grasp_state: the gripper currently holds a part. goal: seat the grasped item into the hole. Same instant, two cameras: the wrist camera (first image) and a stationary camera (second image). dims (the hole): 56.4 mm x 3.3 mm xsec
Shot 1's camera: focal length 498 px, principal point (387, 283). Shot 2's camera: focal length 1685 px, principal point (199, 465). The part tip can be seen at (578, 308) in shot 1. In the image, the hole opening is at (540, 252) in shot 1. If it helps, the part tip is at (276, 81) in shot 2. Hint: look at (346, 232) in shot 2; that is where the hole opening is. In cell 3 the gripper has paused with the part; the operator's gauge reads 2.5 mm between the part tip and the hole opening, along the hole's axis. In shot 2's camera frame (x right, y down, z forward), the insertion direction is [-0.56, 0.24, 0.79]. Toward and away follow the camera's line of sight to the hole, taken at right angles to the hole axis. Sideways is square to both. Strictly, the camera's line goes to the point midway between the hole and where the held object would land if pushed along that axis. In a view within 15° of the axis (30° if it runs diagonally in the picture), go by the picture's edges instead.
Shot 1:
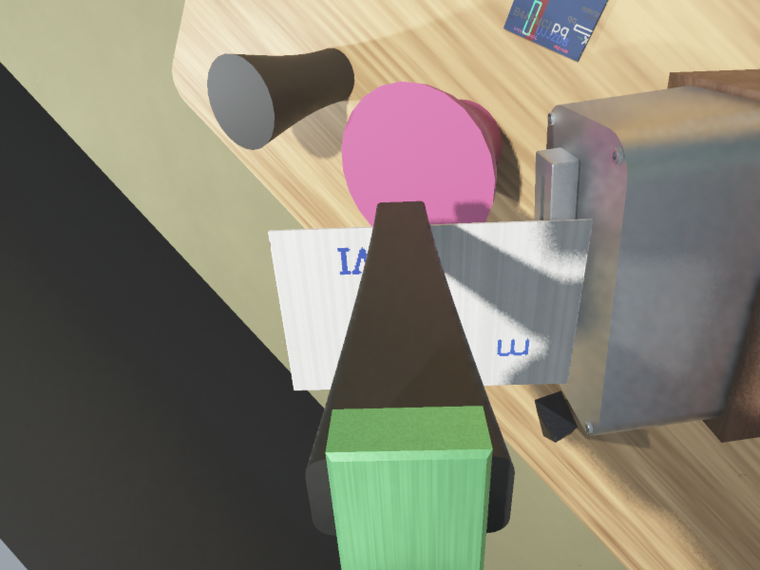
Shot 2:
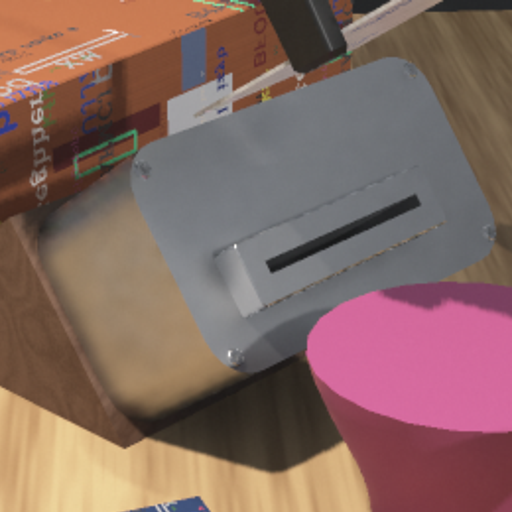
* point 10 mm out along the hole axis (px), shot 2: (373, 217)
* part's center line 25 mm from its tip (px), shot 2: (339, 45)
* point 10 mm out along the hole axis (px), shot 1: (513, 256)
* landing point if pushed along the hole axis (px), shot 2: (269, 85)
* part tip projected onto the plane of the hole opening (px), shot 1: (587, 306)
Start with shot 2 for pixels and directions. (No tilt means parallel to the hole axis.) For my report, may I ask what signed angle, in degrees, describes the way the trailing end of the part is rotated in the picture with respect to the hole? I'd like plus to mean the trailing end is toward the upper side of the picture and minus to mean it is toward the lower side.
-4°
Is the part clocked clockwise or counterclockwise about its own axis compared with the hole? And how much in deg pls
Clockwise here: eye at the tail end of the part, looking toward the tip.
2 deg counterclockwise
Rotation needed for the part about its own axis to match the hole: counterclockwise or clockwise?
clockwise
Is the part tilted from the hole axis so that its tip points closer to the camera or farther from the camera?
farther
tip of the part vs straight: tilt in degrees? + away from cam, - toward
+5°
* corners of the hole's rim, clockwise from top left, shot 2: (265, 261), (416, 193), (421, 205), (271, 273)
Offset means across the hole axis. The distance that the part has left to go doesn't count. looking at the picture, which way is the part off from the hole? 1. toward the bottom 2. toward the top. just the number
2
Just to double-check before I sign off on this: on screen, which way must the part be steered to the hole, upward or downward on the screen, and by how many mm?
Downward, 39.4 mm
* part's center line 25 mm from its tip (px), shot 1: (491, 310)
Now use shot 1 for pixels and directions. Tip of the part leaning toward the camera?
Yes
